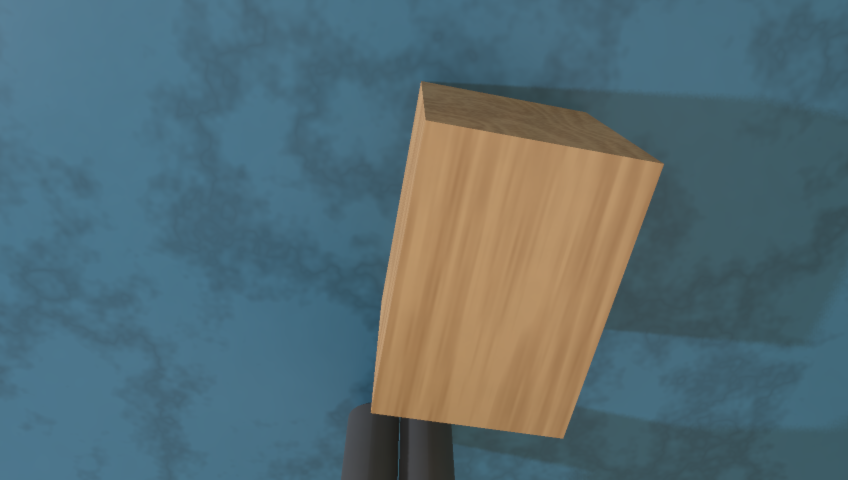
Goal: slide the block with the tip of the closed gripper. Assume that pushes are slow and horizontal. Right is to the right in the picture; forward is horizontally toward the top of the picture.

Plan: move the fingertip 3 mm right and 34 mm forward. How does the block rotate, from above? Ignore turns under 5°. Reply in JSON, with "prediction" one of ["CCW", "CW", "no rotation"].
{"prediction": "CW"}

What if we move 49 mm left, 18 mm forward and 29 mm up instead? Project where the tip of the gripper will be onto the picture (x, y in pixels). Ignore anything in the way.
(60, 467)
